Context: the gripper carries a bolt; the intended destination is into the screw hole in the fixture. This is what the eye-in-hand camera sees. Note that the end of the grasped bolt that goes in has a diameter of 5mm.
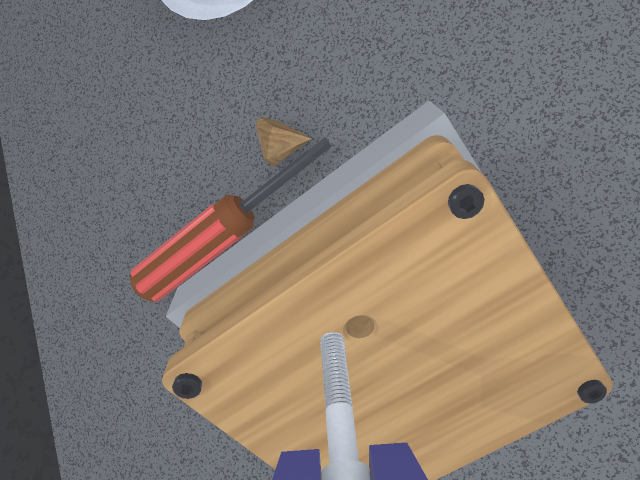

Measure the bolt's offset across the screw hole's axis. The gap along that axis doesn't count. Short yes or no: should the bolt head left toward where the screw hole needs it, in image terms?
No
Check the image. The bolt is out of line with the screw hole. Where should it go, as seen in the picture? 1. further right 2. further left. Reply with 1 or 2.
1
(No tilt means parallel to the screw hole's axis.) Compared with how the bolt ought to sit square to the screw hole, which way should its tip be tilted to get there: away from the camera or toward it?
Away from the camera
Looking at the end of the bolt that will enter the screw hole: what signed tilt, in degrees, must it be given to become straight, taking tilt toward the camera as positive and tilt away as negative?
-14°
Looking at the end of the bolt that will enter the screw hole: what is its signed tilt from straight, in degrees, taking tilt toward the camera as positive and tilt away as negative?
14°
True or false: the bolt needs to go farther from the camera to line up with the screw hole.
True
